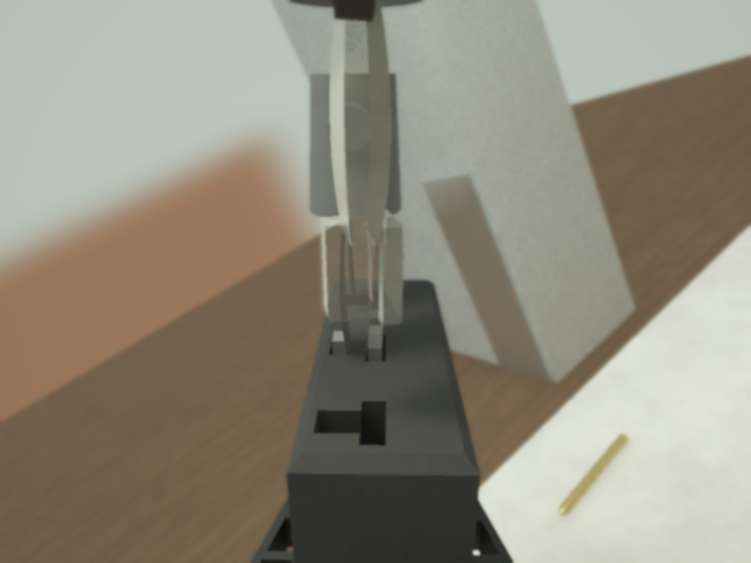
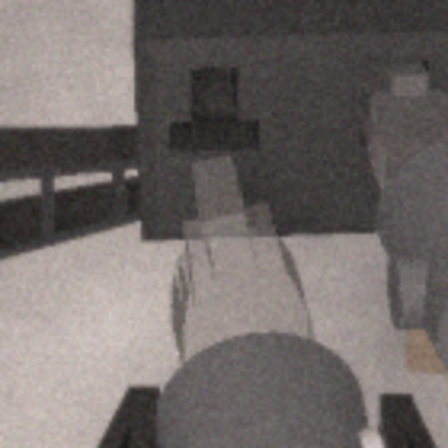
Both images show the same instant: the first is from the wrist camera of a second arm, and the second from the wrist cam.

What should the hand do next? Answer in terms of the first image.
Twist the held fitting 13° clockwise, as seen from its back end. Move the held fitting 2.1 mm to the left and 0.9 mm further from the camera. Then guide it straight in.
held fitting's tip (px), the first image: (360, 312)
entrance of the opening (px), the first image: (350, 421)
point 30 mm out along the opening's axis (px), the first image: (347, 273)
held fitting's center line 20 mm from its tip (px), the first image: (358, 197)
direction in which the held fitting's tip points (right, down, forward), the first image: [0.00, 0.93, 0.36]
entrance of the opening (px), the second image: (214, 109)
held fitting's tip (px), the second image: (221, 195)
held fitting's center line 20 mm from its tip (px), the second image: (234, 274)
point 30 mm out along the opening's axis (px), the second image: (231, 205)
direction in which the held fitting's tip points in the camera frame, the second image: [-0.07, -0.27, 0.96]
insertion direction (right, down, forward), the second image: [-0.07, -0.26, 0.96]
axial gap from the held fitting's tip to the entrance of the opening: 23.1 mm
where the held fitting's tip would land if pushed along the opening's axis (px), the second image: (208, 123)
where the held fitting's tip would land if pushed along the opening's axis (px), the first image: (361, 424)
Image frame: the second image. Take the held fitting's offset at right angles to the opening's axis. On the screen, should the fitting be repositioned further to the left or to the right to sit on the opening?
It should be repositioned further to the right.
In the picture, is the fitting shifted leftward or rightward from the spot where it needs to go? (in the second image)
It's shifted leftward.
